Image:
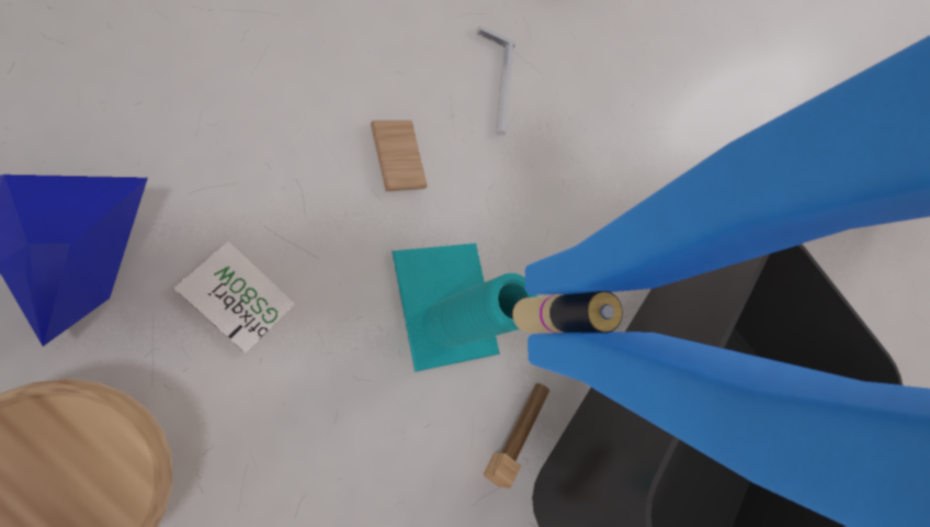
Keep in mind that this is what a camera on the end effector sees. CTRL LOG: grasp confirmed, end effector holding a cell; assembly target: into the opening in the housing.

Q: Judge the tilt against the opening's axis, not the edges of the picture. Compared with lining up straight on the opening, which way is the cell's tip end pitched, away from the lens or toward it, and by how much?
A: Away from the lens, 11°
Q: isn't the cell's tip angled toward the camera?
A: no
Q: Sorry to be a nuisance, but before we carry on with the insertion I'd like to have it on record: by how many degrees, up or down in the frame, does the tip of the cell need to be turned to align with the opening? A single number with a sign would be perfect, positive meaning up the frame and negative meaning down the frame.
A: -6°
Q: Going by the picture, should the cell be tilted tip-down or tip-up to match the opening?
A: tip-down
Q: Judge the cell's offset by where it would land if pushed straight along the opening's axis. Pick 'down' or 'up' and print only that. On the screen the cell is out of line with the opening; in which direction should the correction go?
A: up
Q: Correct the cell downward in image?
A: No
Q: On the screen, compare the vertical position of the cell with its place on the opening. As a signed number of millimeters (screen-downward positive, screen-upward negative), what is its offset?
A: +5.6 mm
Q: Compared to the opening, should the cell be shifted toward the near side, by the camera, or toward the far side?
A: Toward the far side, 4.4 mm.
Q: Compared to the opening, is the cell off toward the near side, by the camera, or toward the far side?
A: Toward the near side, 4.4 mm.
